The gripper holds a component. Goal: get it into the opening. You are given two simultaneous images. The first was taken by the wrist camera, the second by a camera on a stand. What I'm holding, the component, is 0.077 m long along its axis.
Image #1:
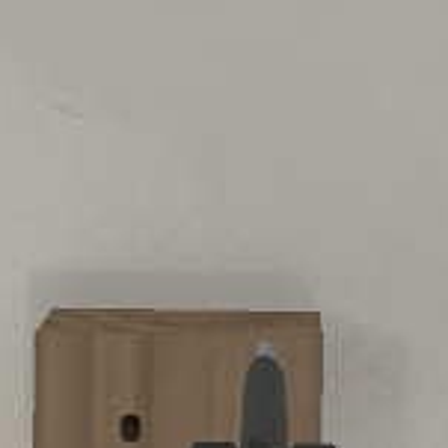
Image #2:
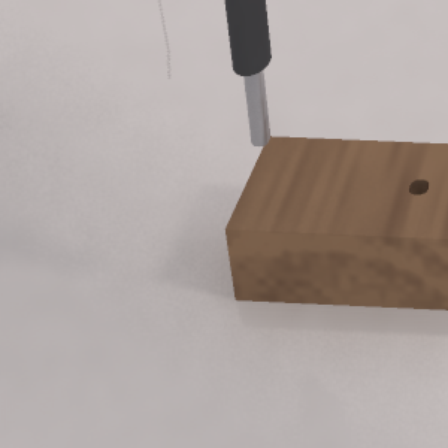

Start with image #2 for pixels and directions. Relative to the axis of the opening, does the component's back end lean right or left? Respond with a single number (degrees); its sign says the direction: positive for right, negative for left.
0

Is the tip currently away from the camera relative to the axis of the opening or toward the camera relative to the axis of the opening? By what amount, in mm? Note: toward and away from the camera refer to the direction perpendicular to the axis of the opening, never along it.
14 mm toward

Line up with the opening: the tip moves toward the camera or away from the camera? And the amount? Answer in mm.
14 mm away

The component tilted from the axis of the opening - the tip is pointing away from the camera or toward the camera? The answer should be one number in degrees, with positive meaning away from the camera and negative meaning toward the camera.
-2

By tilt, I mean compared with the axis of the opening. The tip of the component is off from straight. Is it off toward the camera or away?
toward

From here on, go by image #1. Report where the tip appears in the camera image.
[265, 355]

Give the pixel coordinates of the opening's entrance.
[130, 428]

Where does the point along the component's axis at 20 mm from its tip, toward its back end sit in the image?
[264, 404]

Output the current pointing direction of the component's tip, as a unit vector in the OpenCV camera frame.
[0.00, -0.07, 1.00]

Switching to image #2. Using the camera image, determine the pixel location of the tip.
[261, 140]

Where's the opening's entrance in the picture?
[419, 186]

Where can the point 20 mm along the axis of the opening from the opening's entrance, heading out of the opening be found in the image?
[414, 100]

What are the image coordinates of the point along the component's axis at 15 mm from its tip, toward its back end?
[252, 65]

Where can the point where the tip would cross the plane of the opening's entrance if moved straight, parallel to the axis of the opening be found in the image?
[273, 244]

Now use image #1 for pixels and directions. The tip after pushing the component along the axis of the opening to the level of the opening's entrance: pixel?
[265, 314]
